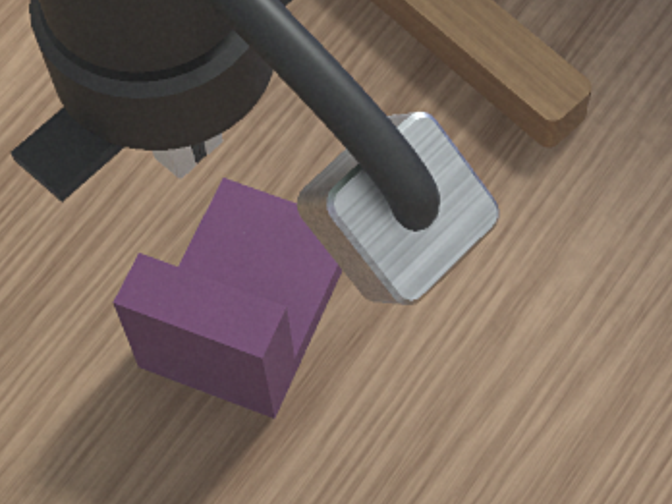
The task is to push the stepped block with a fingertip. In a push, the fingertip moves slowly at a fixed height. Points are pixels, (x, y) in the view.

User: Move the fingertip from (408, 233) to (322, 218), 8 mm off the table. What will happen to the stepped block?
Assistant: It slides, and turns counterclockwise by about 20° (seen from above).

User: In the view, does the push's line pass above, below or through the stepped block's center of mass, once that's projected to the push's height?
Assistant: Above it

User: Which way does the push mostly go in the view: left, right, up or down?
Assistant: left
